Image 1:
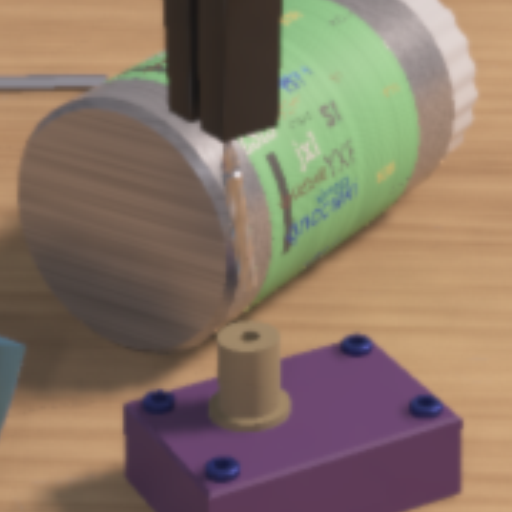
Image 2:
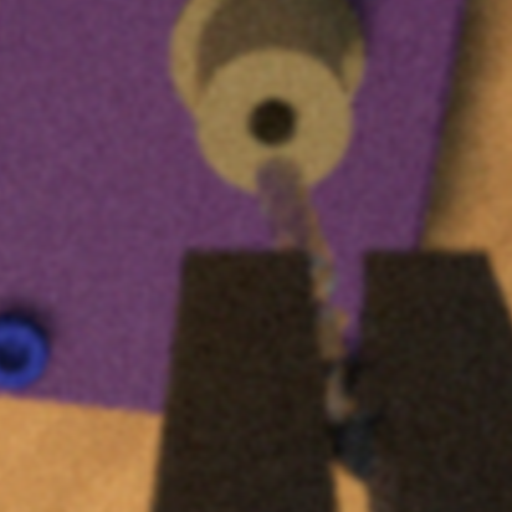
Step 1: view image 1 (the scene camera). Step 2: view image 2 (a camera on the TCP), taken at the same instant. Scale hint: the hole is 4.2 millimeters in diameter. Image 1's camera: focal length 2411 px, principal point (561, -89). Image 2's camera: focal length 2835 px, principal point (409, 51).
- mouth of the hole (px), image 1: (248, 336)
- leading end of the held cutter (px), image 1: (248, 286)
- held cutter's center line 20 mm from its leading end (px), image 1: (235, 197)
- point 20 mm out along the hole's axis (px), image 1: (247, 246)
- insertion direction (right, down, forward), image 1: [-0.03, 0.94, 0.33]
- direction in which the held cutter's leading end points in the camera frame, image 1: [0.08, 0.93, 0.37]
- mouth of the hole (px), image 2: (274, 122)
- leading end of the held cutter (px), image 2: (278, 177)
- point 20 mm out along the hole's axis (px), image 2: (283, 222)
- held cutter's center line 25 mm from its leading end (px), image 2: (308, 279)
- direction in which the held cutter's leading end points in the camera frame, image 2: [-0.13, -0.23, 0.96]
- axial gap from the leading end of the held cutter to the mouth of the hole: 11.2 mm
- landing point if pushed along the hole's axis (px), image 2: (273, 123)
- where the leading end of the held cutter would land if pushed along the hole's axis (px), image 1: (249, 336)
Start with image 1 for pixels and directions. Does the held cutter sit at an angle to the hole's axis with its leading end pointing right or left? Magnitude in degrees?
7 degrees right
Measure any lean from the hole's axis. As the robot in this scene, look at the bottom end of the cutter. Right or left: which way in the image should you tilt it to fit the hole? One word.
left
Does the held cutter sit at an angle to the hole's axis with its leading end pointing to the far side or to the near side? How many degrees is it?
2 degrees to the far side
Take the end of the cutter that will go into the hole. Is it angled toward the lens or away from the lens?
Away from the lens
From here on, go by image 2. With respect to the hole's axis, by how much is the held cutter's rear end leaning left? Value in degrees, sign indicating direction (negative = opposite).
-3
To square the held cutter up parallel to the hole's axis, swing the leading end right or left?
right
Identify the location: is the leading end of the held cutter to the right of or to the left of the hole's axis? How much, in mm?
0.1 mm left
